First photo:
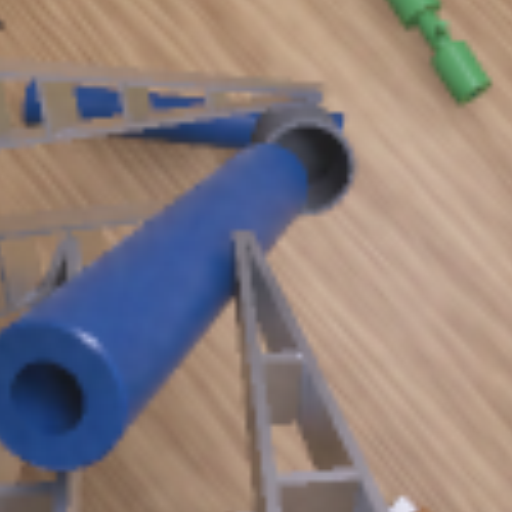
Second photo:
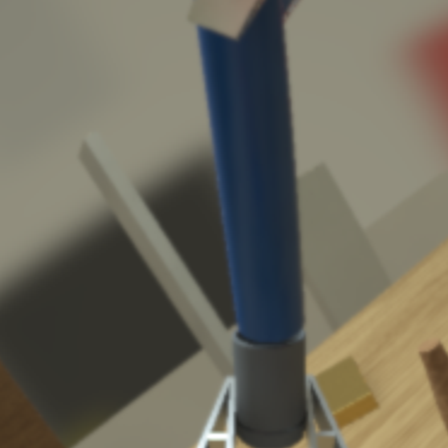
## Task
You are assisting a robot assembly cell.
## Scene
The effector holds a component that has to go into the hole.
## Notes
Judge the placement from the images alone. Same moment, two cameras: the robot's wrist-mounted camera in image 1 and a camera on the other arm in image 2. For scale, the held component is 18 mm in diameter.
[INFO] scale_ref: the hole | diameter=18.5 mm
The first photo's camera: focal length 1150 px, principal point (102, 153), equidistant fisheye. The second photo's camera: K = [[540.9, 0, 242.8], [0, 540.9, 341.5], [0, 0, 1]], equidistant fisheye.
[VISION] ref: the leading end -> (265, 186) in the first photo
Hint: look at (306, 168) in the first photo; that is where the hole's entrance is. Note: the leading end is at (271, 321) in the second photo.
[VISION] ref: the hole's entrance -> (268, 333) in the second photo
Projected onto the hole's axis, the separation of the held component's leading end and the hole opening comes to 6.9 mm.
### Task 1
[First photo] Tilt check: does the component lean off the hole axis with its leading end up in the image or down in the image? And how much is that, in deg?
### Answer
Down, 0.5°
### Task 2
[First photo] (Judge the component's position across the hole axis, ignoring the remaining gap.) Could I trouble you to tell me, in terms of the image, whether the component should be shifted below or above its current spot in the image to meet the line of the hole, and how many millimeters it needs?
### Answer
Above, 2.6 mm
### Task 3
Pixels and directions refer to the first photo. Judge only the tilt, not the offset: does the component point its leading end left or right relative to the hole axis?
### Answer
Right
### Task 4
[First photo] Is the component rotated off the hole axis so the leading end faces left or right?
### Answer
Right
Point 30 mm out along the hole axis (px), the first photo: (320, 200)
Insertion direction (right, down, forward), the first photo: [0.09, -0.18, 0.98]
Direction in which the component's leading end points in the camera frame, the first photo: [0.33, -0.17, 0.93]
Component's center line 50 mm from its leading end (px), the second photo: (252, 134)
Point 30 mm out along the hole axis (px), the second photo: (265, 228)
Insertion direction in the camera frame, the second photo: [0.05, 0.92, 0.39]
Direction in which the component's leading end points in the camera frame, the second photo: [0.11, 0.80, 0.59]
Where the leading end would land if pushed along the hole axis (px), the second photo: (272, 346)
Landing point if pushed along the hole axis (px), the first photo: (264, 179)
